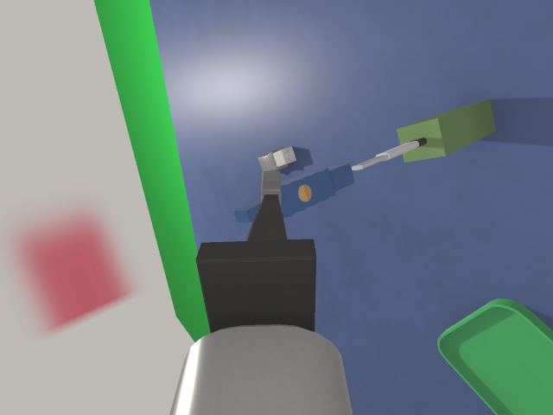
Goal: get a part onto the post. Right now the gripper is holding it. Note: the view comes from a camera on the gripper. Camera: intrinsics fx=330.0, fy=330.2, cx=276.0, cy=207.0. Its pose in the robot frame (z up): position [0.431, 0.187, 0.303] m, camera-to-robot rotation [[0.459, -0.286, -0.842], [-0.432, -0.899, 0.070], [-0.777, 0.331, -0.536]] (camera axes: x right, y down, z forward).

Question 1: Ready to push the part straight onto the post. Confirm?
Yes. It's lined up and straight, so guide it straight on.

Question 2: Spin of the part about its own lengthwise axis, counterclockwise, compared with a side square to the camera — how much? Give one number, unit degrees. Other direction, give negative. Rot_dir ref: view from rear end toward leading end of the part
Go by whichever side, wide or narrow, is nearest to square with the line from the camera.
-10

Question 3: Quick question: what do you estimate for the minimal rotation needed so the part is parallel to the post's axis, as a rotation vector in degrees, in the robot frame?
[0, 0, 0]

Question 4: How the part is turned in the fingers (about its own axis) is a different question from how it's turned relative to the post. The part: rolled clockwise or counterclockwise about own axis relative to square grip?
counterclockwise

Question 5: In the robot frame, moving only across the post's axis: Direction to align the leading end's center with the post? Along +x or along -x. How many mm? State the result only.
0 mm
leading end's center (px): [341, 174]
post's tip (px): [357, 167]
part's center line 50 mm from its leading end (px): [274, 202]
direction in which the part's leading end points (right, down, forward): [0.77, -0.33, 0.54]
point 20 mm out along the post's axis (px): [334, 177]
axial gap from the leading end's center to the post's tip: 14 mm
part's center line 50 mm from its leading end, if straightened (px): [273, 202]
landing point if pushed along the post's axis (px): [357, 168]
